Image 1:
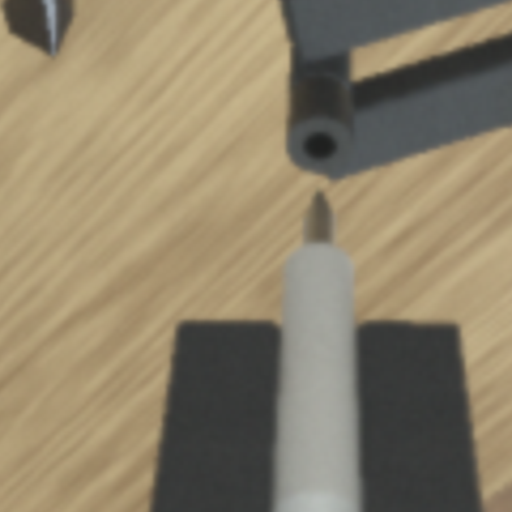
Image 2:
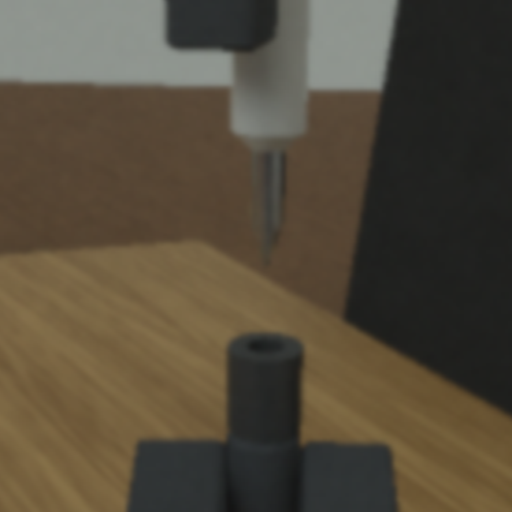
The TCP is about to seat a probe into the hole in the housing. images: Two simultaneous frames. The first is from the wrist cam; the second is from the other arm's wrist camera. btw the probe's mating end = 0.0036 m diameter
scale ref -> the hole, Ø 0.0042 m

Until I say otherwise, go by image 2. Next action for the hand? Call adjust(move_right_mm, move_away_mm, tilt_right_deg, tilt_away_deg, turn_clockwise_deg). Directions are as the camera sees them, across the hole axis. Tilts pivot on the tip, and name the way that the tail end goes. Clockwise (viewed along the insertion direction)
adjust(0.0, 0.0, 0, 0, 0)
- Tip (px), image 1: x=319, y=190
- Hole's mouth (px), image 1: x=319, y=146
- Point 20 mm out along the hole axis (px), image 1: x=319, y=246
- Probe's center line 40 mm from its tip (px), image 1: x=317, y=443
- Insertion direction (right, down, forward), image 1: [-0.01, -0.60, 0.80]
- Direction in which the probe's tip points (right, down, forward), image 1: [-0.01, -0.60, 0.80]
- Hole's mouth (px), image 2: x=265, y=346
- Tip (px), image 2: x=266, y=266
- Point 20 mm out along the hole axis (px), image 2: x=268, y=169
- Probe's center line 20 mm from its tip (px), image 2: x=270, y=78
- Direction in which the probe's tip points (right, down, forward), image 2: [-0.01, 0.93, 0.37]
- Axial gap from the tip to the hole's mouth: 9.3 mm
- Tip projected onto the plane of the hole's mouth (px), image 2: x=265, y=346
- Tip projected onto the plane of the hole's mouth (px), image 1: x=319, y=146
